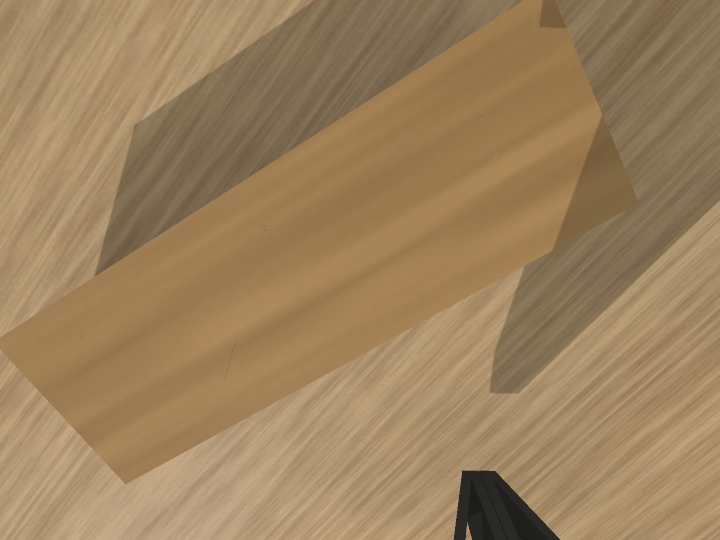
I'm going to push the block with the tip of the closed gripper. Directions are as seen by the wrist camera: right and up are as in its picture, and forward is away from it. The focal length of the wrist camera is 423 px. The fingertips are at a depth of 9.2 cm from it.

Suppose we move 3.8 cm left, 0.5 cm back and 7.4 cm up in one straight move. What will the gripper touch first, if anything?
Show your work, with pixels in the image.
Path of the gripper's tip: [476, 491] to [296, 146]
Height above the table: 1.6 cm to 0.0 cm
After 3.7 cm, a finger hits the block at [355, 355].
Answer: The block
